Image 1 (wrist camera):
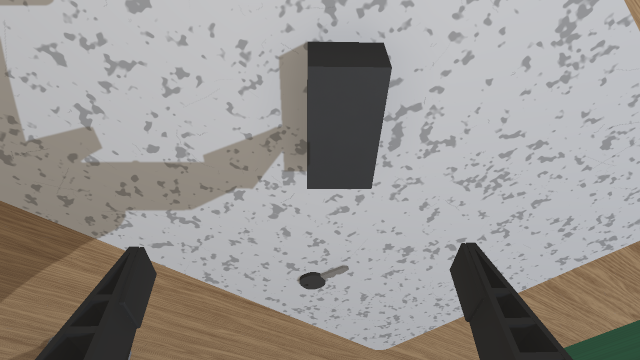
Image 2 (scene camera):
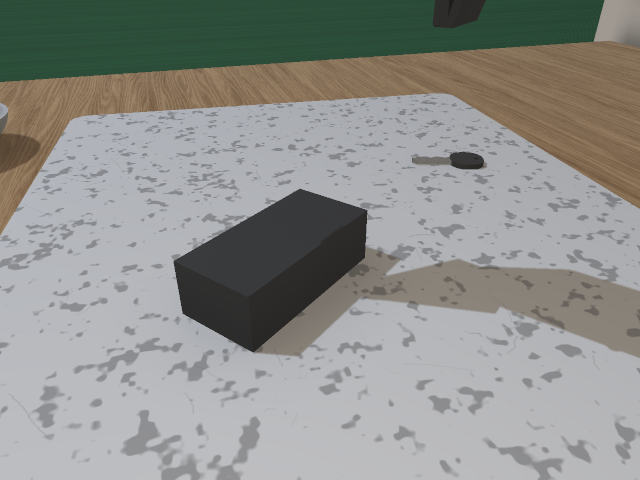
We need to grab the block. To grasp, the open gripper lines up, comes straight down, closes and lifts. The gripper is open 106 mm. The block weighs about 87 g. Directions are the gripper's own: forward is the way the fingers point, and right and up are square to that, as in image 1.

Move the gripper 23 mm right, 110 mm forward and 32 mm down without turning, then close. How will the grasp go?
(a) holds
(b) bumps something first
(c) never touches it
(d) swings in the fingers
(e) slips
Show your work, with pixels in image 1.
Open fingertips: [255, 138] and [428, 137]
Their height above the table: 14 mm
Way in: clear.
The fingers overlap it by 14 mm from their tips.
Width at the pads: 40 mm
Once gripped, the pads press on it head-on.
Weight: about 87 g
Center of mass: [342, 121], 12 mm horizontally from the middle of where it's gripped
The pads can hold that.
Answer: a
